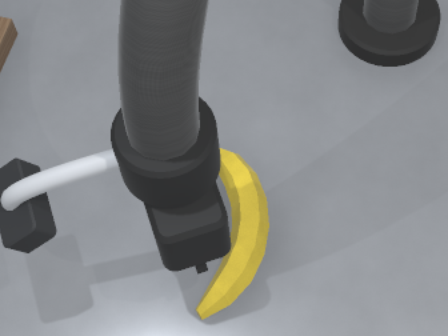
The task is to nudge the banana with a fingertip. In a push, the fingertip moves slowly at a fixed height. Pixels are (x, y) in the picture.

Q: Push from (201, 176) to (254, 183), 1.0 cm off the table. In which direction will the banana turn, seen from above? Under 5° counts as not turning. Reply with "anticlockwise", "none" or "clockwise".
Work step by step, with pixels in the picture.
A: In the picture, it goes mostly right.
The center of mass is at (239, 225).
The push's line passes above the center of mass.
Pushing right, above the center of mass, turns it clockwise.
Answer: clockwise
